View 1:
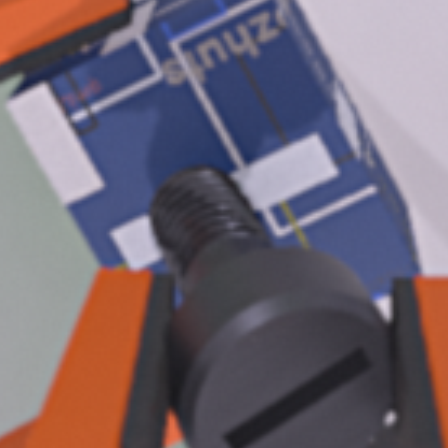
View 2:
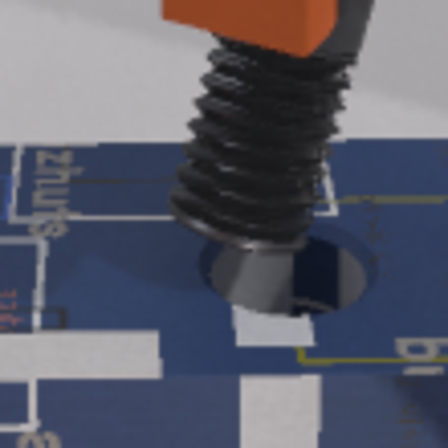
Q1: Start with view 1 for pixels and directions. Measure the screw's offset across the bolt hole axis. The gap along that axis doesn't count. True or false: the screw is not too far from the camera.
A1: True
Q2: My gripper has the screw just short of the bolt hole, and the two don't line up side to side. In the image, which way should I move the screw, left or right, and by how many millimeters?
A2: Right, 1.9 mm
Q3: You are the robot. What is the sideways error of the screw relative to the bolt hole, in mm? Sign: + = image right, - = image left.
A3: -1.9 mm
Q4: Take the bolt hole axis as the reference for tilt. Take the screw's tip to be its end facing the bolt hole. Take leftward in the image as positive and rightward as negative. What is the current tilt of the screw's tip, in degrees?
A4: 20°
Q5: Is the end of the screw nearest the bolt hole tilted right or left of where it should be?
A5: left
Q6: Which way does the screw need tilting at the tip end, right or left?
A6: Right
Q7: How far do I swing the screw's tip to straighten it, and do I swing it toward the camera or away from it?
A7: 5°, away from the camera
